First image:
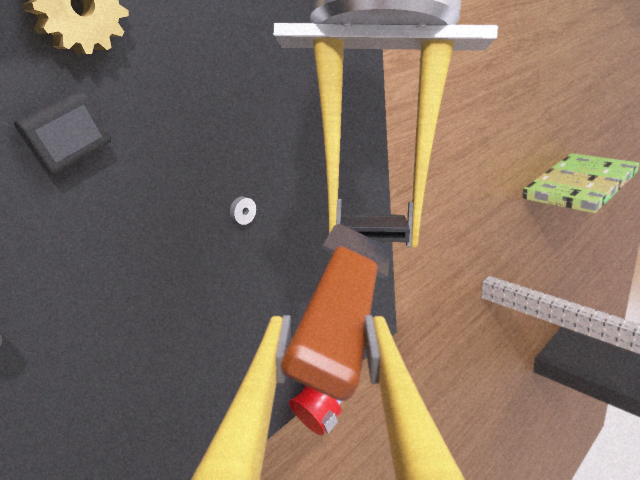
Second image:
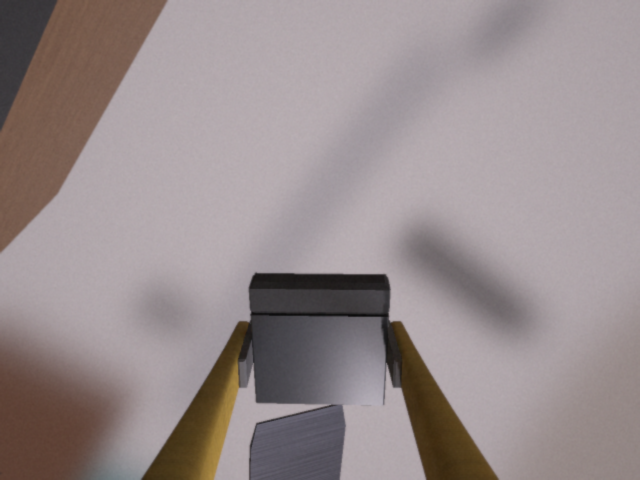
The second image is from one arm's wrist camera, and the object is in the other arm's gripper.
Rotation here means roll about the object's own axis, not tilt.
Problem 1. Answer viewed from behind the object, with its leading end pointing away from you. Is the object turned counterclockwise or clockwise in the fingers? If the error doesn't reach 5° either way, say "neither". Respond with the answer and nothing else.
clockwise
